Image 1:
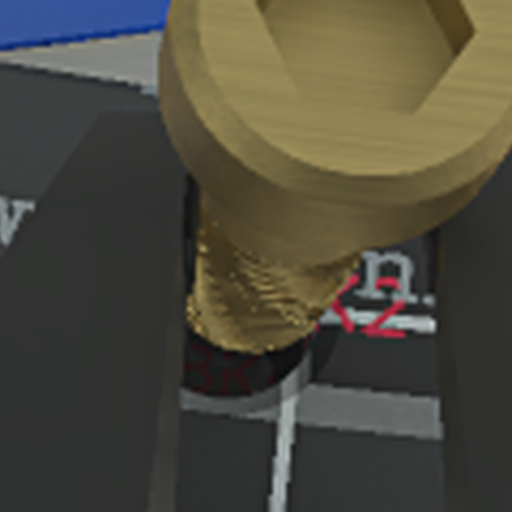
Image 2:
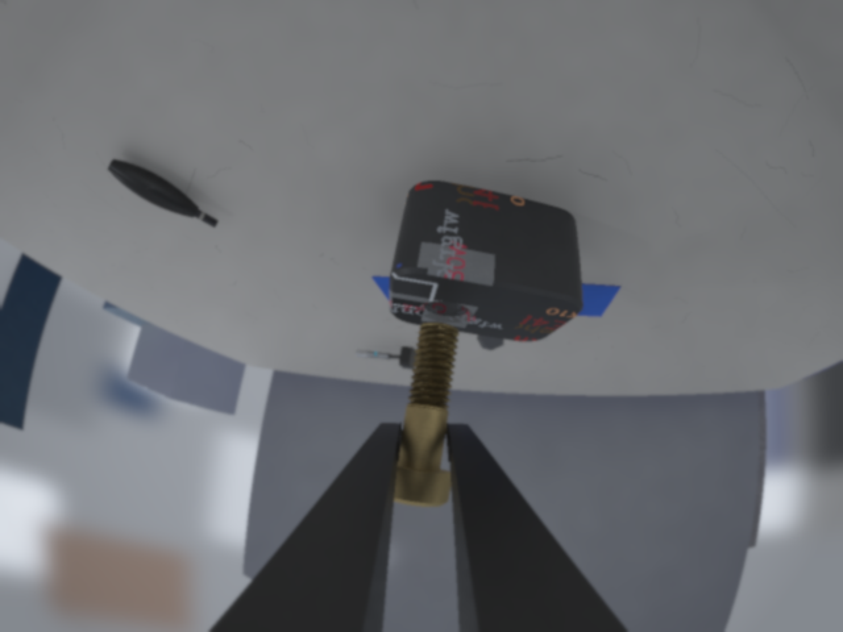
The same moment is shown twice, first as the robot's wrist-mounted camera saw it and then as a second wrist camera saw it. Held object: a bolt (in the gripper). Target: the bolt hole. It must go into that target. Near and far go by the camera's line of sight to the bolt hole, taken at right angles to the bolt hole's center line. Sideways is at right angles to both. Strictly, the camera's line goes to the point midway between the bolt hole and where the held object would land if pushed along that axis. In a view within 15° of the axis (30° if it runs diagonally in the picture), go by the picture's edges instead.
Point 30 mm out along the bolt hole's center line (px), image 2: (435, 388)
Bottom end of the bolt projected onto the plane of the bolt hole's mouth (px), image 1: (242, 289)
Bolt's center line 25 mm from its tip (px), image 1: (285, 195)
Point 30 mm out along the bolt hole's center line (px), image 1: (262, 217)
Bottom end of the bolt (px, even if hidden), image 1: (249, 272)
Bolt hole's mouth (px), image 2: (445, 312)

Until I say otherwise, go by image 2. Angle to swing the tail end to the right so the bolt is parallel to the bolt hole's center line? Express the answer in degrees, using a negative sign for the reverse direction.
0.6
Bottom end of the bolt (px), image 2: (439, 328)

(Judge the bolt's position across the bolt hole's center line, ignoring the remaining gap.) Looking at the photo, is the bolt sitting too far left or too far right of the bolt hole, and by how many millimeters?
Too far left, 1 mm
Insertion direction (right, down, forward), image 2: [0.14, -0.93, 0.35]
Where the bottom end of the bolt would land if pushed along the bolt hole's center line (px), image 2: (441, 313)
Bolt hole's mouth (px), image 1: (226, 305)

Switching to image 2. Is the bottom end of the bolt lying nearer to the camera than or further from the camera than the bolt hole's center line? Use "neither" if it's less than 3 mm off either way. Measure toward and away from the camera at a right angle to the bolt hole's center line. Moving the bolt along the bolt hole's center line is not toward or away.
neither

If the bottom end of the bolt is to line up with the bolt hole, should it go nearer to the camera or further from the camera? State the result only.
Nearer
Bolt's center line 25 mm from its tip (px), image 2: (430, 392)

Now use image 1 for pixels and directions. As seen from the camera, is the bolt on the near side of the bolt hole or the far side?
far

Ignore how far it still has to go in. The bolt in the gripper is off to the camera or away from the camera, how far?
Away from the camera, 2 mm.
